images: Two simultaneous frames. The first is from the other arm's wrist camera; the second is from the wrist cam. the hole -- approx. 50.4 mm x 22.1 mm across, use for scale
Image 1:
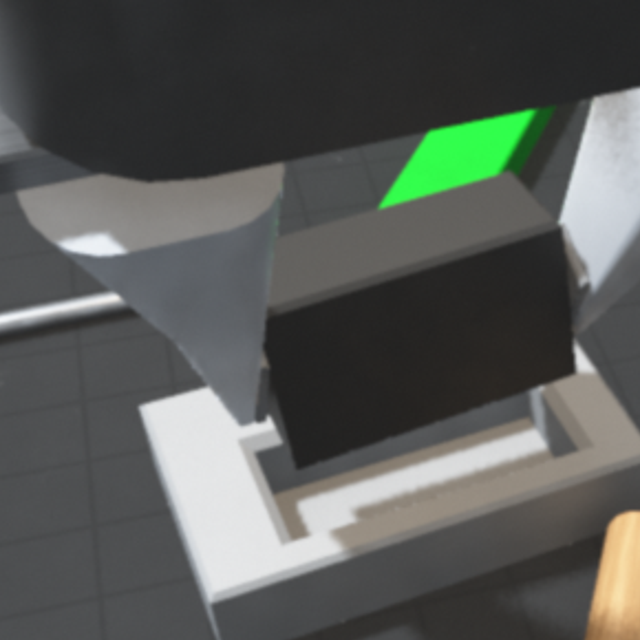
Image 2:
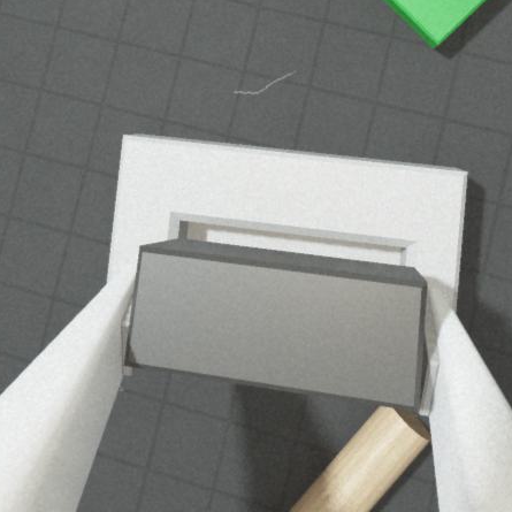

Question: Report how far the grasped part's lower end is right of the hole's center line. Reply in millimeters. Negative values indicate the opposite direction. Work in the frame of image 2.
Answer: 1.4
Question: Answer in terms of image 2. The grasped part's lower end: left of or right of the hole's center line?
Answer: Right
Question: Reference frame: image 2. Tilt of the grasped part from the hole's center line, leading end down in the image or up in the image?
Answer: Down
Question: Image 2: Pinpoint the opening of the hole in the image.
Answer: (285,286)
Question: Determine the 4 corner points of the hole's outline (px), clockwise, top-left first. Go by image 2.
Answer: (177,221), (408,249), (398,354), (167,322)
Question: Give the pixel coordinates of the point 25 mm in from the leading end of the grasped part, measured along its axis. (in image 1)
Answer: (397,263)
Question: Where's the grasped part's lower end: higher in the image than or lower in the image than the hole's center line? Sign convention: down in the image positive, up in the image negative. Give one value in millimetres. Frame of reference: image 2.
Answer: 0.3
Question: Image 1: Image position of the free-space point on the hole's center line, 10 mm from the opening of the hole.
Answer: (413,400)
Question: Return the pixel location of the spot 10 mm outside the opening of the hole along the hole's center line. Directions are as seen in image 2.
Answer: (282,297)
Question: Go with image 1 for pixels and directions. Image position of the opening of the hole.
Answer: (417,443)
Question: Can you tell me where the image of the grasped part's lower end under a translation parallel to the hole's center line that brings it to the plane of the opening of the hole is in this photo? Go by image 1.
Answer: (425,441)
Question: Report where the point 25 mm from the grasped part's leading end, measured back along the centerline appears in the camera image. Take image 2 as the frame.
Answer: (275,320)
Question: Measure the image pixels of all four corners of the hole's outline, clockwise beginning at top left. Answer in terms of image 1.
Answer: (251,443), (527,363), (579,442), (290,533)
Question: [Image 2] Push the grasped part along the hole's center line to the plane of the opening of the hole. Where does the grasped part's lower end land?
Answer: (292,288)
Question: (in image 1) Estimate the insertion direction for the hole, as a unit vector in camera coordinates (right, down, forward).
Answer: [-0.05, 0.72, 0.69]
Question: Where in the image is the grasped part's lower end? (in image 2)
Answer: (289,301)
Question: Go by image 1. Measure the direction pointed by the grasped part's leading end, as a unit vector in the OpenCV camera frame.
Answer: [0.04, 0.77, 0.64]
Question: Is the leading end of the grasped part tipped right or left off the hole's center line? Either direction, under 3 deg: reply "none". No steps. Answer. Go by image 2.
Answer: none
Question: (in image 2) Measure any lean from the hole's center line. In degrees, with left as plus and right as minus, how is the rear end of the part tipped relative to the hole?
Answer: +2°
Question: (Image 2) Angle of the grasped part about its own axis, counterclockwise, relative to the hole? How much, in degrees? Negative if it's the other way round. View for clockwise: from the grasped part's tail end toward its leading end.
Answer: 0
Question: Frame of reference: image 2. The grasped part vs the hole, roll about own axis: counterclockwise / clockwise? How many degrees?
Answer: 0 deg
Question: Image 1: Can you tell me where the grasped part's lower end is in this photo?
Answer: (421,392)
